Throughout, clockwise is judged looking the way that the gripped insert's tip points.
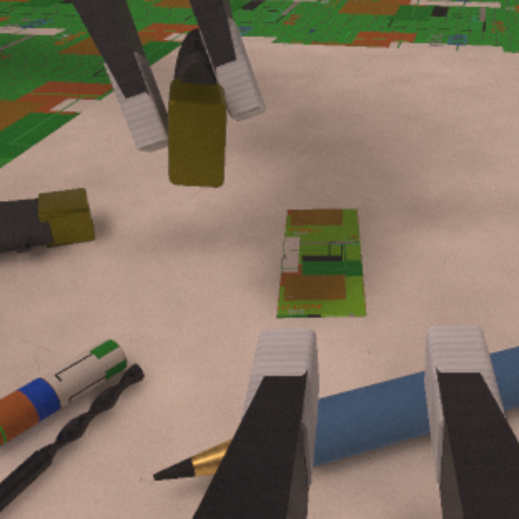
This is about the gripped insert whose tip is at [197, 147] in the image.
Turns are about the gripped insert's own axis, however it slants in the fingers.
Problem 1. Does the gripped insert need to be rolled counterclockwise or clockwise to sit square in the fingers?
Clockwise
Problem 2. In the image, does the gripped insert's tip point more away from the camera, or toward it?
Toward
